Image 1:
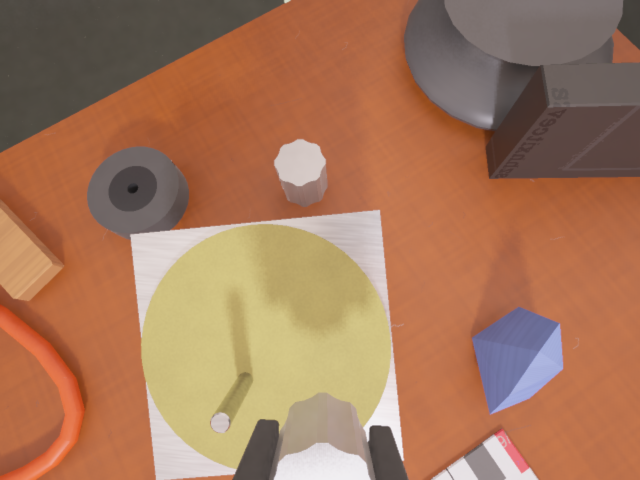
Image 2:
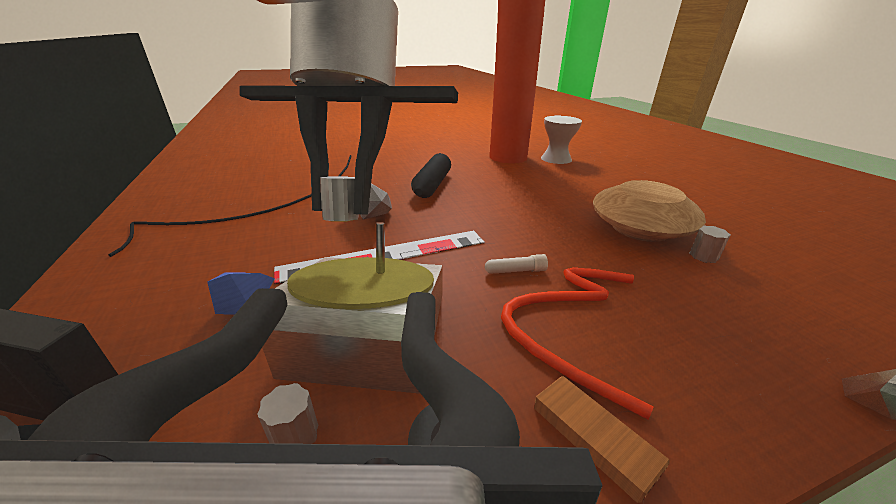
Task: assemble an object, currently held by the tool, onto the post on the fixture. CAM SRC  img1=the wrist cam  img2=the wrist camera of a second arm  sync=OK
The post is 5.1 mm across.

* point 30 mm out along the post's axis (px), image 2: [380, 168]
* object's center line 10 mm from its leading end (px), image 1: [322, 457]
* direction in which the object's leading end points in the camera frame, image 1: [0.01, -0.02, 1.00]
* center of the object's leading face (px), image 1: [322, 434]
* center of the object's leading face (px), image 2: [340, 218]
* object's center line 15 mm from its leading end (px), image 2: [339, 192]
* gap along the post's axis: 0 mm
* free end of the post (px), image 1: [219, 423]
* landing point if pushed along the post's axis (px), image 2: [340, 219]
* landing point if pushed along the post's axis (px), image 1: [322, 433]
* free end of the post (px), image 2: [380, 223]
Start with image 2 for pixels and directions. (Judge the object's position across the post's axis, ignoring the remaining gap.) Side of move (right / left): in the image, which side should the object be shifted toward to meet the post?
Right
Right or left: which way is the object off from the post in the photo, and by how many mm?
Left, 22 mm
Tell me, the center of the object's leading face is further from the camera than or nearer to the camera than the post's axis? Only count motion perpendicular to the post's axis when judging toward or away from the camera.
further
